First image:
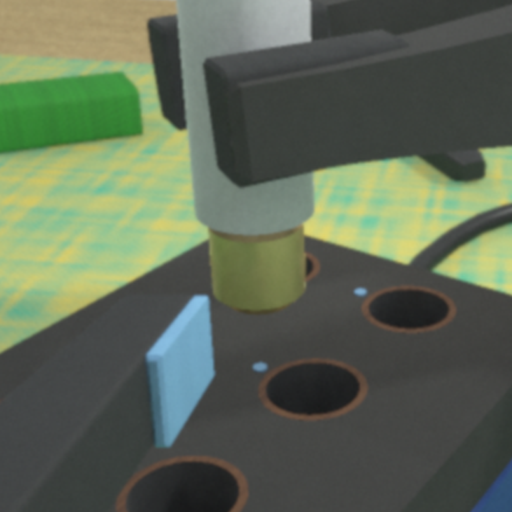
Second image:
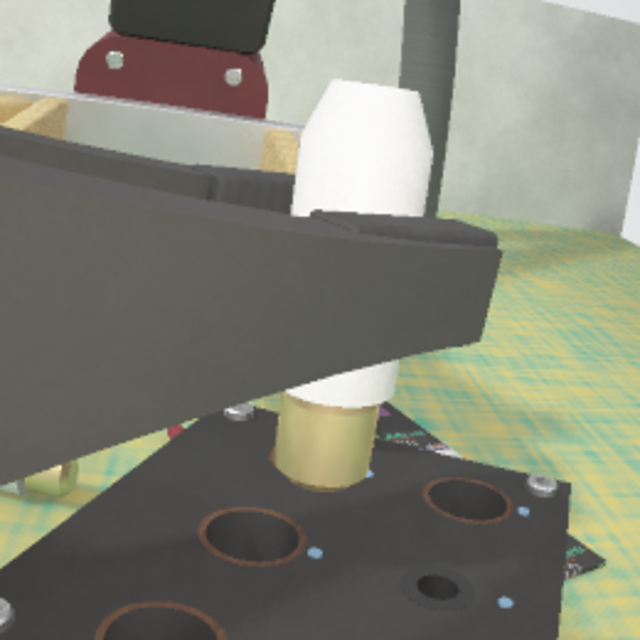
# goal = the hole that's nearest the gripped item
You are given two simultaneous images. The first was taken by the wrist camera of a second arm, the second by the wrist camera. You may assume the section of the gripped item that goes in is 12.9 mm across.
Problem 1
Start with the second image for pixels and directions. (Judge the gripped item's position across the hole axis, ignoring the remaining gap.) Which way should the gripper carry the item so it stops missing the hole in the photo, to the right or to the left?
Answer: It should carry it to the left.

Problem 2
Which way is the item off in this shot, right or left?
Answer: It's off to the right.

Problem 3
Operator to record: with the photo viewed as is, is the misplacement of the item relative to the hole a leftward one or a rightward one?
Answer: Rightward

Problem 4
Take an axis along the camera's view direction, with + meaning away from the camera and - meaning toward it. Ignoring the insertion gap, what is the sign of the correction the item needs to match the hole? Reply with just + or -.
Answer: +

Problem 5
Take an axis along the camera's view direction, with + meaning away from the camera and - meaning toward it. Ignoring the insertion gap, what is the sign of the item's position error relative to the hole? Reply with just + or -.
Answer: -

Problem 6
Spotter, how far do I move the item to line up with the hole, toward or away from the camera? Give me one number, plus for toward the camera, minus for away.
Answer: -2.1 mm
